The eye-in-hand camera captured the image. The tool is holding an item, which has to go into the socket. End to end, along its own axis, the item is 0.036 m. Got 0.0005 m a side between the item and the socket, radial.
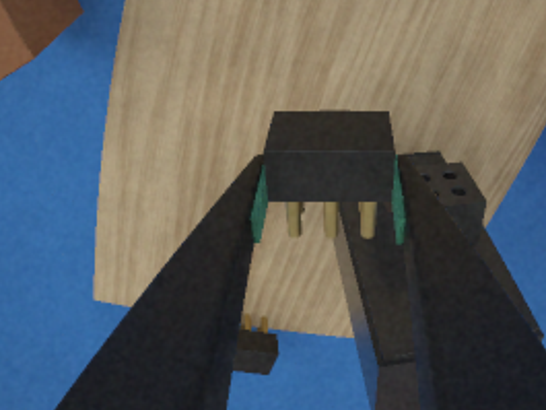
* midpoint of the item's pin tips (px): [331, 221]
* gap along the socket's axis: 13.8 mm
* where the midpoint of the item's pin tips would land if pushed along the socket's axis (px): [332, 251]
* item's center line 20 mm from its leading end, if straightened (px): [330, 172]
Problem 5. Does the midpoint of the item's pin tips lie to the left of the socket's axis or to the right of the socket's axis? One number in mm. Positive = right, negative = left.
-35.4
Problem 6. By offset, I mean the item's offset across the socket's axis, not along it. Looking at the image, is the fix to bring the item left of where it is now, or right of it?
The fix is to bring it right.
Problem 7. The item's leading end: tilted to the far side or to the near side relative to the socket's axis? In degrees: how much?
0°
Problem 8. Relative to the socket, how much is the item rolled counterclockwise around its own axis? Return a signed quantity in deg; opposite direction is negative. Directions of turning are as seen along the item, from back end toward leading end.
-9
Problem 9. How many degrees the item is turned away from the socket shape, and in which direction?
9° clockwise
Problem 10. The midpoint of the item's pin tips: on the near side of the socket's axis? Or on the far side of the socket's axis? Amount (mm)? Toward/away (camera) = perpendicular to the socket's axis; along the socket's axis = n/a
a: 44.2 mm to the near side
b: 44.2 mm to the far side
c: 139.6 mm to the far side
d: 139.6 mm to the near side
a
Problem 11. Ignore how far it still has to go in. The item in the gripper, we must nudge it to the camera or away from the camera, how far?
Away from the camera, 44.2 mm.
